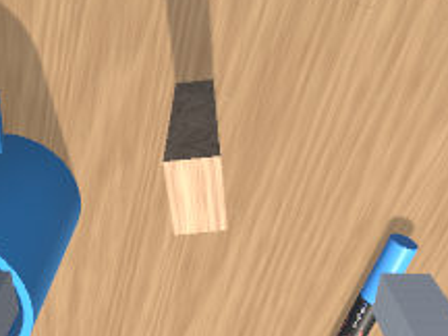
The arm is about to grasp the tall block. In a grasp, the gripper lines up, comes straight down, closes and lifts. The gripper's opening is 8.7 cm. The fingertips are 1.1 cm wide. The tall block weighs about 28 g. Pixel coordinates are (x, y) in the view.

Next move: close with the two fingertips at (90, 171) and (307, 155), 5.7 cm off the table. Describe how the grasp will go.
It's held firmly, and lifts cleanly.
